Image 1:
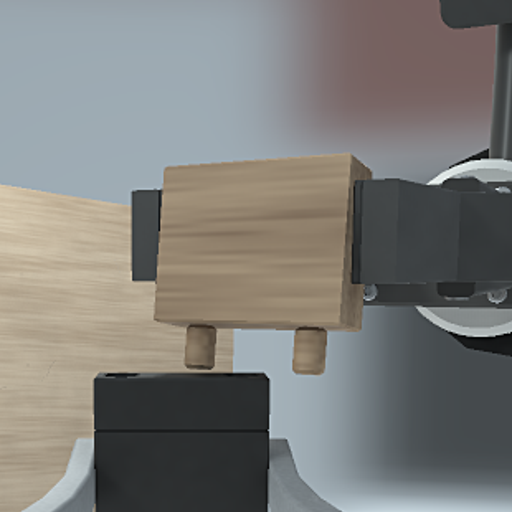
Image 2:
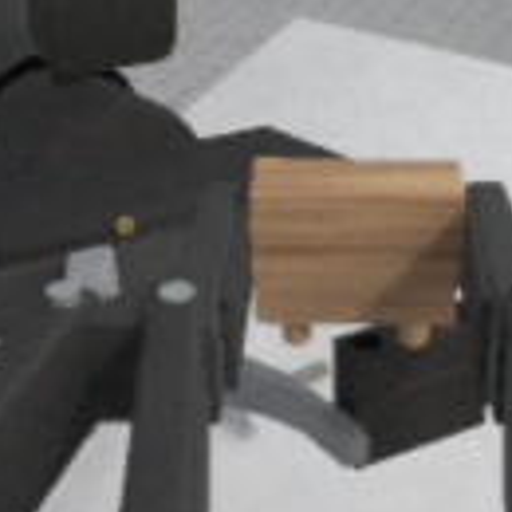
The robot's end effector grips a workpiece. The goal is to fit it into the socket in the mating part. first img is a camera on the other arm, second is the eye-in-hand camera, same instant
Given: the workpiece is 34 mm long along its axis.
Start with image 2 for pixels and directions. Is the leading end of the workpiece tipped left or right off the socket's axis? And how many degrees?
1.0 degrees left

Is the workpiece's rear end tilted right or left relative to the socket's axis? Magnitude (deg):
1.0 degrees right

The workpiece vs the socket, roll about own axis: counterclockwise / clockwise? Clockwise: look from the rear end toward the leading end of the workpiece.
clockwise

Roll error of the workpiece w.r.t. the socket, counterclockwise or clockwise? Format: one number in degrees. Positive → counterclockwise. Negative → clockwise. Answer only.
-29.7

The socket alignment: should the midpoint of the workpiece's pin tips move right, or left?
right

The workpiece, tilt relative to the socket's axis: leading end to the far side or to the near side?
far side

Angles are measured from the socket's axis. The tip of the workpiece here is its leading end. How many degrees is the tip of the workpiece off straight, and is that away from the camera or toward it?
9.3°, away from the camera

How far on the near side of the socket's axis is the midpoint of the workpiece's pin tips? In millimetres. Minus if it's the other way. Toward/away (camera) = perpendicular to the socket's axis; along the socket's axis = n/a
5

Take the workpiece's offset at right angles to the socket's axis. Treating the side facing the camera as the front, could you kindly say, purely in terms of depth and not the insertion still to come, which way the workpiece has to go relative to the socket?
Toward the back
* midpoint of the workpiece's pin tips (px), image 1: [251, 371]
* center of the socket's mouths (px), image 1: [181, 374]
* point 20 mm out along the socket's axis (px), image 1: [181, 252]
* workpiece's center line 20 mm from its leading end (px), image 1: [260, 250]
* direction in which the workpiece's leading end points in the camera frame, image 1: [-0.07, 1.00, 0.01]
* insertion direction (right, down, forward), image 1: [0.00, 0.99, 0.16]
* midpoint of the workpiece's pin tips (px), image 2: [354, 339]
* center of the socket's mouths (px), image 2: [414, 326]
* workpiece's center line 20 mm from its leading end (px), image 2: [356, 246]
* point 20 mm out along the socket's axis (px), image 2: [416, 225]
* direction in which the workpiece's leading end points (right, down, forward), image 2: [-0.01, 0.83, 0.55]
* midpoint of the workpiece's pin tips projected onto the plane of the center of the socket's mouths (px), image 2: [354, 342]
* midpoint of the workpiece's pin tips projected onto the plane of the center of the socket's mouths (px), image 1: [251, 375]
